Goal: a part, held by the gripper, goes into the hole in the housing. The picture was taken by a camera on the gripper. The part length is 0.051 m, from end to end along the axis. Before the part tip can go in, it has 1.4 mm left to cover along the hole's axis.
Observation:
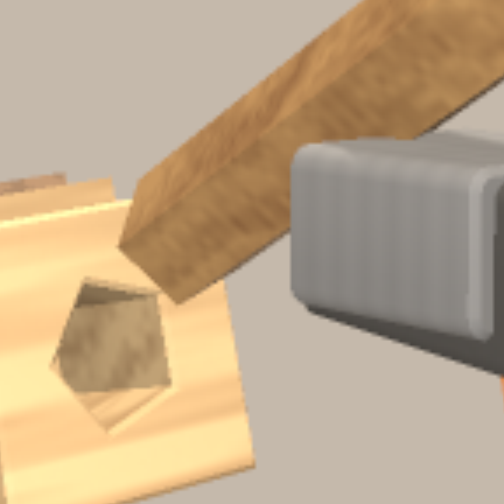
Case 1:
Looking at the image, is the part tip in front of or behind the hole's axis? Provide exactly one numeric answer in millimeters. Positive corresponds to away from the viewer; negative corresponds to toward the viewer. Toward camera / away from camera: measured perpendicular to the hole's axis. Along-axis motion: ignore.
4.6

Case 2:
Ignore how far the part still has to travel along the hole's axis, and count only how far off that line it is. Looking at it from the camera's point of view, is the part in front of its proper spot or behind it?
behind

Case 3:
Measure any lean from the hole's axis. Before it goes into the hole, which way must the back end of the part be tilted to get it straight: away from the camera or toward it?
The back end must be tilted 2° away from the camera.

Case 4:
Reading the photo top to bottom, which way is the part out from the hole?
Toward the top

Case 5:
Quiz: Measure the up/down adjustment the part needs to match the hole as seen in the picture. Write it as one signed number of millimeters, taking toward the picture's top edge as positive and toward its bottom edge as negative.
-6.9 mm

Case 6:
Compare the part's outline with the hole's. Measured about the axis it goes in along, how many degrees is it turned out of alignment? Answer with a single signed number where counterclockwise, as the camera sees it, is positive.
-3 degrees

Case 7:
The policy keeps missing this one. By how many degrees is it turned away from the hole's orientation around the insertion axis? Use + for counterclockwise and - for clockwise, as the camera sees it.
-3°

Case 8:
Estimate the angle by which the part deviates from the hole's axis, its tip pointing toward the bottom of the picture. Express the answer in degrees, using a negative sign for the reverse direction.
17
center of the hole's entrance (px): [118, 352]
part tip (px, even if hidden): [173, 241]
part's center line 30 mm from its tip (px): [427, 51]
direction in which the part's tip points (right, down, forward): [-0.55, 0.49, 0.68]
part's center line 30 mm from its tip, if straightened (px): [475, 193]
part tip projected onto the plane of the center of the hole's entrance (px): [160, 243]
